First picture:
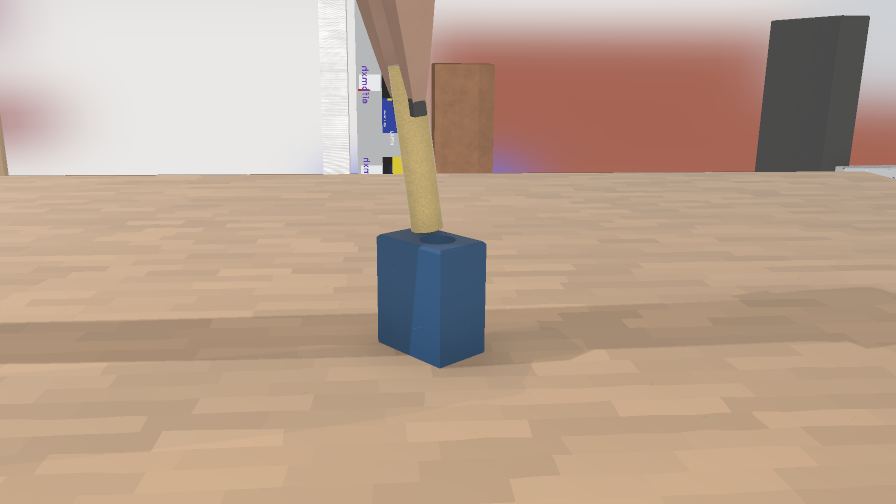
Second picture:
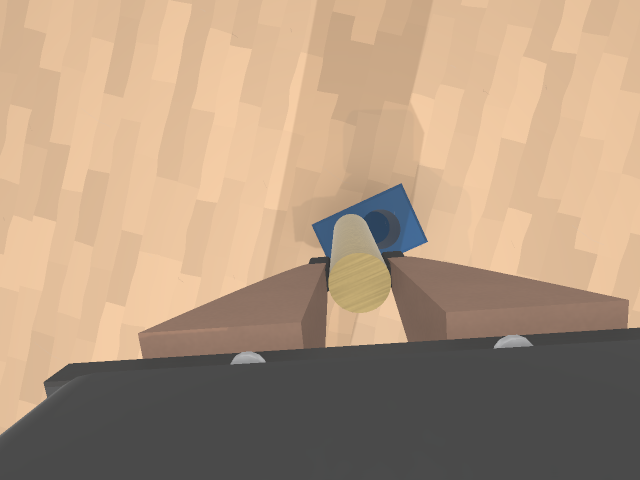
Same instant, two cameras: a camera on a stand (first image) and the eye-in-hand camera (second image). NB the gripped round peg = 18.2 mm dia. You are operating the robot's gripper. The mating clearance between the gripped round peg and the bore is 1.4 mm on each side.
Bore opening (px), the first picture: (437, 239)
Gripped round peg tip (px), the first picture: (427, 228)
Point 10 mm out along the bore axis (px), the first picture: (437, 221)
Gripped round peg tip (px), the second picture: (351, 231)
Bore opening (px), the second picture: (380, 229)
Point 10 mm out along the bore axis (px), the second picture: (382, 229)
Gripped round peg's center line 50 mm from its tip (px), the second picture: (354, 252)
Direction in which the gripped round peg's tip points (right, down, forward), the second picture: [0.05, -0.19, 0.98]
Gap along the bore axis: 3 mm
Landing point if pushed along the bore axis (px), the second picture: (350, 231)
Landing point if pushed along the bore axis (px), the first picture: (427, 233)

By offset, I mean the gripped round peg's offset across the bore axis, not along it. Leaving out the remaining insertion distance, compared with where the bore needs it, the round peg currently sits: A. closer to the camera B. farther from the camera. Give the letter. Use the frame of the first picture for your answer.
B

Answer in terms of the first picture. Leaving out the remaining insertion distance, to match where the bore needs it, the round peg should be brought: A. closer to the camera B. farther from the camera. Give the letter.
A

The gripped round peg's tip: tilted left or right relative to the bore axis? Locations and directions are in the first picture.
Right

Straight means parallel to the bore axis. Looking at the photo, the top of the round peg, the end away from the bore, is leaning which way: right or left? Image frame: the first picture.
left

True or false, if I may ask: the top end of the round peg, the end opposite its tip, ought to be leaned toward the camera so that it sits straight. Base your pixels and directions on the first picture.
False

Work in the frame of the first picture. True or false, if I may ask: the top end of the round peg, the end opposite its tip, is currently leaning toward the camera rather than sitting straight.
True
